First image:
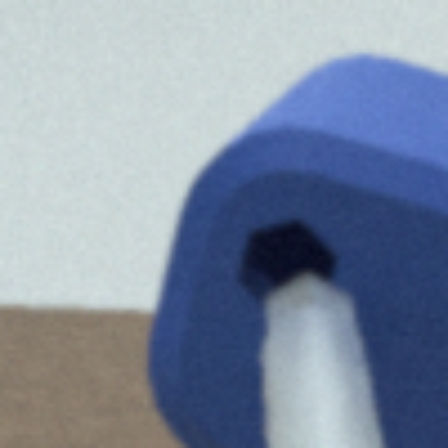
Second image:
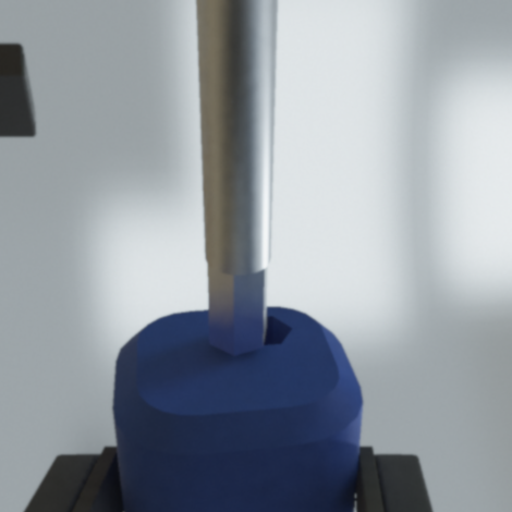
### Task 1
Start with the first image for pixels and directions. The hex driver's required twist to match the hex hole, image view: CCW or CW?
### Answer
CW

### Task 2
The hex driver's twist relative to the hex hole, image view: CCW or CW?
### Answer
CCW

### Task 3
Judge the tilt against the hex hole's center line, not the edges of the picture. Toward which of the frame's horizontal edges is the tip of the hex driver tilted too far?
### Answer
Toward the top edge

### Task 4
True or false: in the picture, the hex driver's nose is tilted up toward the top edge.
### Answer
True

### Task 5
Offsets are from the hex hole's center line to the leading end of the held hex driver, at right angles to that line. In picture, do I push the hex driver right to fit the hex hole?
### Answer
No

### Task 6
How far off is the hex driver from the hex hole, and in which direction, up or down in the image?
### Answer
3 mm down

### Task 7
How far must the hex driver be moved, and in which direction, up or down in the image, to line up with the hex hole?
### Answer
3 mm up

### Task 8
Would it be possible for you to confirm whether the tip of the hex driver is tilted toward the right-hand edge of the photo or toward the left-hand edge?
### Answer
It is tilted toward the left-hand edge.

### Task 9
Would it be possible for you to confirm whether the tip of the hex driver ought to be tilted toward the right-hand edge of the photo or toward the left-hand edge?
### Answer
It ought to be tilted toward the right-hand edge.
